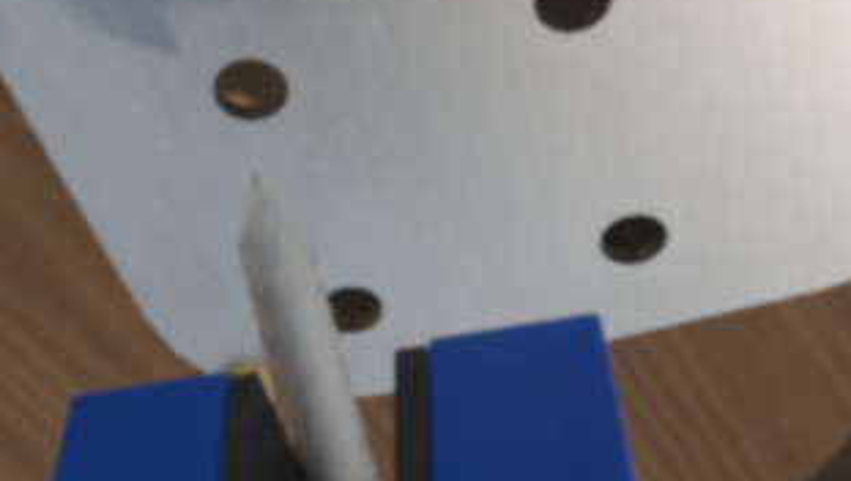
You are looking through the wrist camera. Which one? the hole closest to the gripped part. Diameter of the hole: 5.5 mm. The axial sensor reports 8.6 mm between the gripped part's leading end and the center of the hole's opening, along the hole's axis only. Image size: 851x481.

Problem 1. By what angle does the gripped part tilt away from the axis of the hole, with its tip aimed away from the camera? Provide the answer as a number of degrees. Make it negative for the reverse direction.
3
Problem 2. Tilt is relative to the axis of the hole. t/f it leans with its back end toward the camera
true
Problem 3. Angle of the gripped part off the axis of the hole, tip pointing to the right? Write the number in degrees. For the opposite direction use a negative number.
-9
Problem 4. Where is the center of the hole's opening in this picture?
(250, 90)
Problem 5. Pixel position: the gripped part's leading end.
(256, 175)
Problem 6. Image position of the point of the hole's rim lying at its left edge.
(212, 89)
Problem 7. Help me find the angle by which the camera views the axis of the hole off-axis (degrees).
38°
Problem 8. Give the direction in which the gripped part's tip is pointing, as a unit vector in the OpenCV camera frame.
[-0.20, -0.75, 0.63]
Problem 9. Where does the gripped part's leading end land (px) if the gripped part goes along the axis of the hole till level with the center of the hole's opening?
(256, 96)
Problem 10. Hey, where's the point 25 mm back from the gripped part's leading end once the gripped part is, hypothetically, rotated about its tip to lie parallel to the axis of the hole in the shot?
(257, 452)
